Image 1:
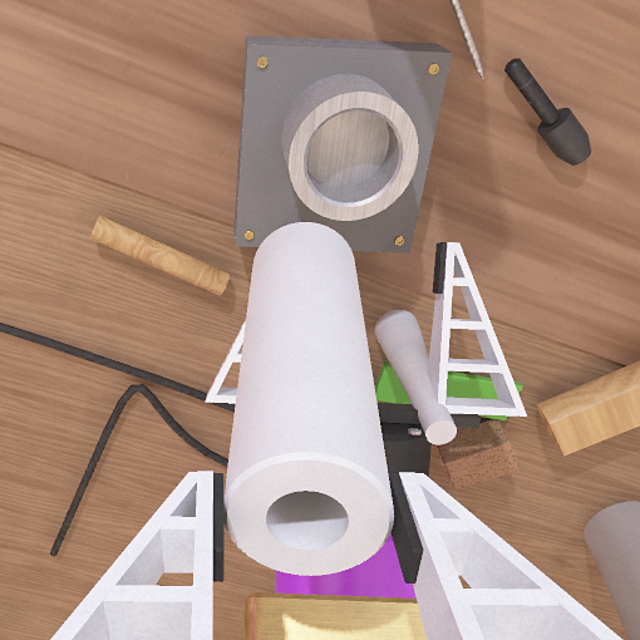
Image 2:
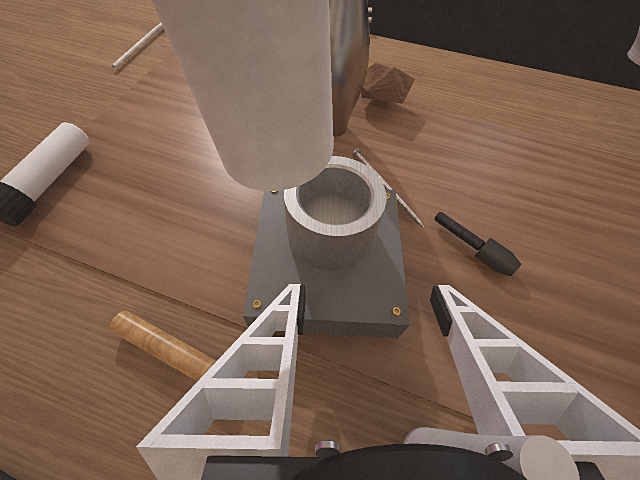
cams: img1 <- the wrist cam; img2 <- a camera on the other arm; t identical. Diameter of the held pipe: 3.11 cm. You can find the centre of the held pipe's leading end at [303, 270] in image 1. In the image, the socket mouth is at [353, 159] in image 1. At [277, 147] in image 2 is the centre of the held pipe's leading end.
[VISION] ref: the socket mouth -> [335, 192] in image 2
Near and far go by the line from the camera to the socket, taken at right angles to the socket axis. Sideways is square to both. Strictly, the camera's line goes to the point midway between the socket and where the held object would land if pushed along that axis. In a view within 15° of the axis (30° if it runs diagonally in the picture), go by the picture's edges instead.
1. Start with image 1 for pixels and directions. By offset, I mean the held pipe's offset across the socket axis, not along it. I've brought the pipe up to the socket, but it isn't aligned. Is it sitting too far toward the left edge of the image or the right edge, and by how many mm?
The left edge, 27 mm
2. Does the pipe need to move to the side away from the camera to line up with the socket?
No
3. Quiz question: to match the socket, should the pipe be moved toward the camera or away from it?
Toward it
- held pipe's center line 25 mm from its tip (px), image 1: [303, 309]
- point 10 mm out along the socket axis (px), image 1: [357, 168]
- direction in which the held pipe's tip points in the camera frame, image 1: [0.11, -0.55, 0.82]
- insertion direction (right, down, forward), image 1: [0.02, -0.55, 0.84]
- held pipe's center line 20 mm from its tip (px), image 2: [262, 80]
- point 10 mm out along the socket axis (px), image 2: [337, 176]
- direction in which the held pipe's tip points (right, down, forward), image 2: [0.06, 0.52, 0.85]
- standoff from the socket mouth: 44 mm
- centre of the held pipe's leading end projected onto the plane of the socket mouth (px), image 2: [285, 233]
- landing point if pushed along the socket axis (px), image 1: [290, 218]
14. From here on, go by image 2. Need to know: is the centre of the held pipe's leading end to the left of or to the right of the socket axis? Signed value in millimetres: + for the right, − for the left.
-20
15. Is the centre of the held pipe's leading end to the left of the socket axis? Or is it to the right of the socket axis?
left
